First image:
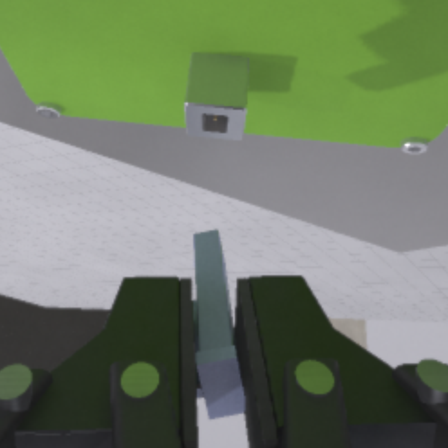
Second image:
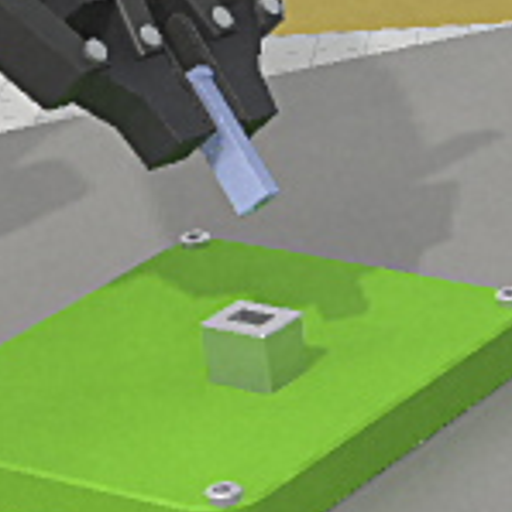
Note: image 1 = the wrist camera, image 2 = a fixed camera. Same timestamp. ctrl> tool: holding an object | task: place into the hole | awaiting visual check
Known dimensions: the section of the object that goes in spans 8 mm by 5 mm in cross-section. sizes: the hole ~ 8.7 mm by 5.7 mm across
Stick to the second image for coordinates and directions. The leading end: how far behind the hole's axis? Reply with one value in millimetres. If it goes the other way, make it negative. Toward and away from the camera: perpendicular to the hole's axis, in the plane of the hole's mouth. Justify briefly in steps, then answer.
The second image: leading end at [260, 204], hole at [250, 317]
The first image: leading end at [209, 248], hole at [214, 123]
Let g be the gap along the axis, d the offset away from the second image's camera, and s the offset to the right in the second image
s ≈ 4.0 mm
In the second image it looks 21.4 mm out along the axis: 0.92 g + 0.39 d = 21.4
In the first image it looks 1.3 mm across the axis (right is positive): 0.76 d + 0.65 s = 1.3
Solving: g = 24.0 mm, d = -1.7 mm
Final answer: -1.7

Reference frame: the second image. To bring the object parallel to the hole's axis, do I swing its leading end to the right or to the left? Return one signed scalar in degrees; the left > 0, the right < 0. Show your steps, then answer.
Leading end at [260, 204]
10 mm back along its center line: [234, 161]
If it were straight, that would be at [255, 156]
The difference has a component of 21.6 px to the left
At about 5.21 px/mm, that's 21.6 / 5.21 = 4.1 mm
Its tail end leans asin(4.1 / 10) = 24° that way, so its leading end points to the right
Final answer: 24

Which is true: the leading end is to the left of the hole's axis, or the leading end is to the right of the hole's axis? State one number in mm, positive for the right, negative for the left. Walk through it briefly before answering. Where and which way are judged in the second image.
Leading end at [260, 204], hole at [250, 317]
Gap along the axis ≈ 24.0 mm
Pushed straight in, it lands at [271, 318]
Its miss has a component of 20.6 px to the right
Scale that way ≈ 5.14 px/mm
Offset = 20.6 / 5.14 = 4.0 mm
Final answer: 4.0

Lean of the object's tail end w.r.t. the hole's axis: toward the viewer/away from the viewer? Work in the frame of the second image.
Away

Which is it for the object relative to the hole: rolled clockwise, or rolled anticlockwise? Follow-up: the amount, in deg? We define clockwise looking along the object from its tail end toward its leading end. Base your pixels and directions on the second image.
Anticlockwise, 11°

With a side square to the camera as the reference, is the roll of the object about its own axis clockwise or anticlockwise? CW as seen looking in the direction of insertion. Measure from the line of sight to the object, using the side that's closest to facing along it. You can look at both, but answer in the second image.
Clockwise
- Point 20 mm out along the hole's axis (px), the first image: [205, 220]
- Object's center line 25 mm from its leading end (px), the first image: [220, 363]
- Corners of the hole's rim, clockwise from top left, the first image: [201, 113], [228, 115], [227, 133], [201, 130]
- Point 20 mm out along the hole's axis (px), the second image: [241, 222]
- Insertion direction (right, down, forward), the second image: [0.08, 0.95, 0.31]
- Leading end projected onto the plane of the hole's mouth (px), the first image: [219, 132]

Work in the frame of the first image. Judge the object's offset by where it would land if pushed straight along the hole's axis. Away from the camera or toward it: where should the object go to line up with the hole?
Toward it

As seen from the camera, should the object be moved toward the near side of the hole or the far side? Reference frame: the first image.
near
